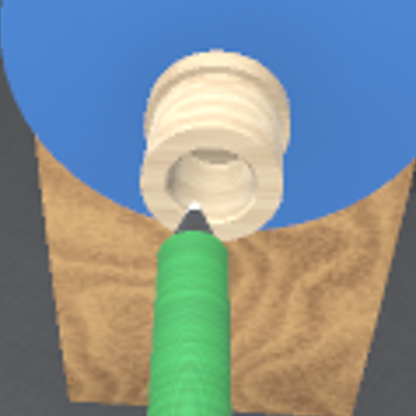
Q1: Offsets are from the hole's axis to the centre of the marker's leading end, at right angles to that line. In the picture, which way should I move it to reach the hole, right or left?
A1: right

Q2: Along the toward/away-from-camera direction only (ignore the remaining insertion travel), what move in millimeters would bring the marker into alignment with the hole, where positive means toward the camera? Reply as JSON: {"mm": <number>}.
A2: {"mm": 2}

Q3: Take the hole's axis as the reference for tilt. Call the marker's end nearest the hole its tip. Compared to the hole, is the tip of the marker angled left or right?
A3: Left.

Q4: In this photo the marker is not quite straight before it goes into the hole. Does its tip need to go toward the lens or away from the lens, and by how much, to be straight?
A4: Away from the lens, 2°

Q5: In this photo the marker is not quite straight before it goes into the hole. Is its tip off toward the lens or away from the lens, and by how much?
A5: Toward the lens, 2°

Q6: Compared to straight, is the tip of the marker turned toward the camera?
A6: Yes
